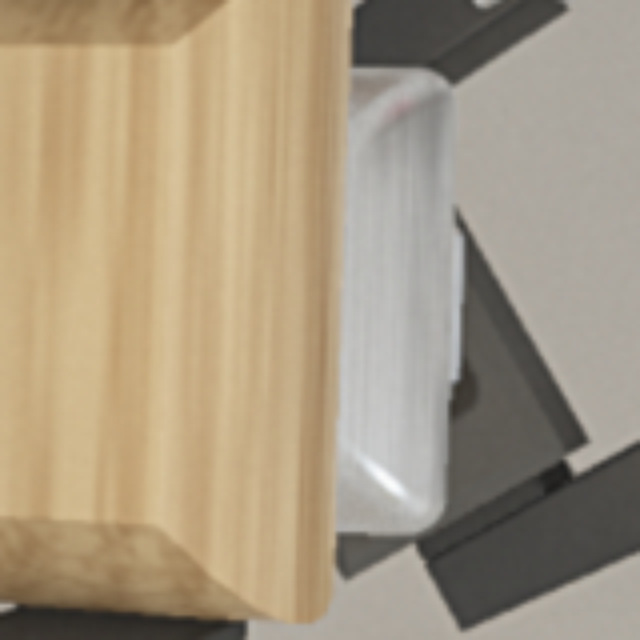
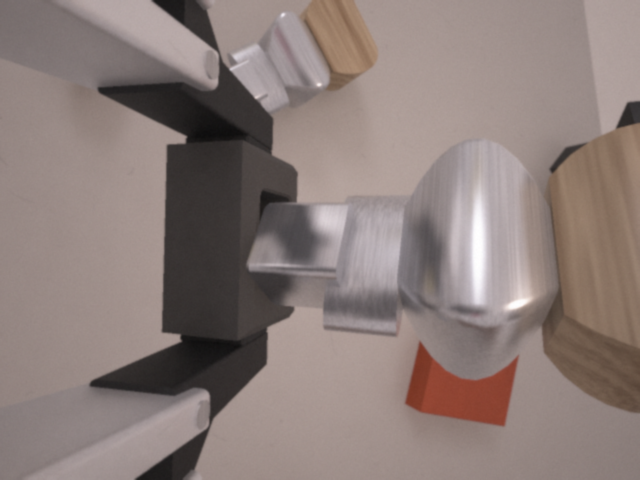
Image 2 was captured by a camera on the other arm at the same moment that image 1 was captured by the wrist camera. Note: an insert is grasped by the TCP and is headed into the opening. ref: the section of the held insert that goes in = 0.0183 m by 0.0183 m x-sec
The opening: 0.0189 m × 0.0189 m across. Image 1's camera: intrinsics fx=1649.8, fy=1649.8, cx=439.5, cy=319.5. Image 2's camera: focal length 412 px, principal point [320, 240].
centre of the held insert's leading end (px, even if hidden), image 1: [380, 305]
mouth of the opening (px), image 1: [369, 366]
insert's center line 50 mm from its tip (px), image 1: [231, 295]
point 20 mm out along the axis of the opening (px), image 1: [315, 373]
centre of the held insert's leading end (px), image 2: [270, 254]
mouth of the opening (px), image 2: [277, 233]
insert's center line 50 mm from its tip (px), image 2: [508, 264]
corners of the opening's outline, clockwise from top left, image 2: [261, 189], [292, 198], [290, 270], [259, 275]
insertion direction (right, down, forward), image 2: [-0.95, -0.02, 0.30]
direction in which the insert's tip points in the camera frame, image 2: [-0.95, -0.02, 0.32]
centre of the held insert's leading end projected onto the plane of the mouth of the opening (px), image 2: [268, 254]
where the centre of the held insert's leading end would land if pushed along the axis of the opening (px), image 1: [381, 305]

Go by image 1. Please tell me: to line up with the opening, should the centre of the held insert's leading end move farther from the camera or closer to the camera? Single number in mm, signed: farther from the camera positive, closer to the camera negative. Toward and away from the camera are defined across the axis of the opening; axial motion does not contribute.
1.8

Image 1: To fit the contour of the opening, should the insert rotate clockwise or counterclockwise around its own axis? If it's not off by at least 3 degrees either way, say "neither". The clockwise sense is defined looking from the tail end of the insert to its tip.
counterclockwise

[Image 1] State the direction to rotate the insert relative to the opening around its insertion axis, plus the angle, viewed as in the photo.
counterclockwise, 32°

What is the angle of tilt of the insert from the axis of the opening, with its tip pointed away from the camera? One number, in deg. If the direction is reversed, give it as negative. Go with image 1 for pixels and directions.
1

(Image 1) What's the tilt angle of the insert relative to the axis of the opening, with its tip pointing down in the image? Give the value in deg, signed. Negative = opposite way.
1

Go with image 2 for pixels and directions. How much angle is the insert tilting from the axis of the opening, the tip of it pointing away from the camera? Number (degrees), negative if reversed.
1
